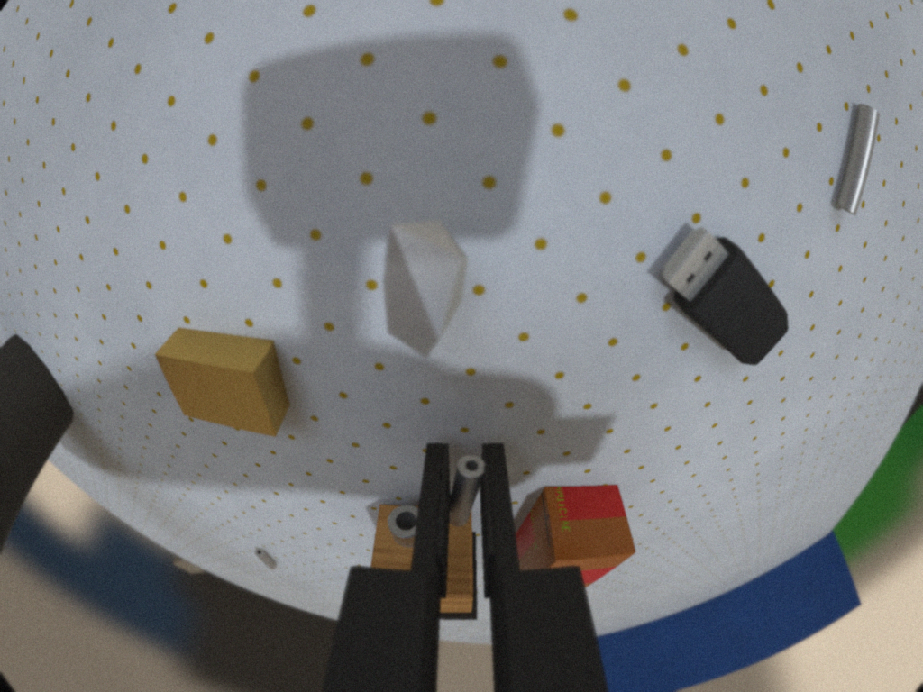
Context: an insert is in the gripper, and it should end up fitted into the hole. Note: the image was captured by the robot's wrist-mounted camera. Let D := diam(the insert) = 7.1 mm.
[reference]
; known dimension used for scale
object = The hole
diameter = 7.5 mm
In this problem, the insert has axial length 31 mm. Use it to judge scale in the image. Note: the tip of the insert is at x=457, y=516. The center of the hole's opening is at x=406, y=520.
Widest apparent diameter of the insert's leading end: 22 px
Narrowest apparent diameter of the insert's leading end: 19 px
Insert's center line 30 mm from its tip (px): x=470, y=468
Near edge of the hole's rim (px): x=407, y=530
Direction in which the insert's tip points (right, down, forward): [-0.13, 0.79, 0.60]
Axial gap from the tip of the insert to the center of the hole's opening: 8.2 mm
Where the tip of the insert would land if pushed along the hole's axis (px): x=458, y=526
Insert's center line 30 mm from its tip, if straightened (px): x=455, y=467
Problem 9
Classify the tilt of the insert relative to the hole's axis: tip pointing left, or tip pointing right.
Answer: Left
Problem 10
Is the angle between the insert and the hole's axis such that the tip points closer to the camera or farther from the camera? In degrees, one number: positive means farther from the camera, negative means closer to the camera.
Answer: 2
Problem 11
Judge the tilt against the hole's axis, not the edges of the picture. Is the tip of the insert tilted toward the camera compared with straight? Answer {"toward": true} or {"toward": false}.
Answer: {"toward": false}
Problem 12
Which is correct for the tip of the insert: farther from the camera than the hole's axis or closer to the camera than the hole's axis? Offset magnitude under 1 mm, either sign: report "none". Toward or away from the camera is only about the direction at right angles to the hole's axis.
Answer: Closer
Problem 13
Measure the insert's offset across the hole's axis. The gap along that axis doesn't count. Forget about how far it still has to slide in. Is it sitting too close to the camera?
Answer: Yes
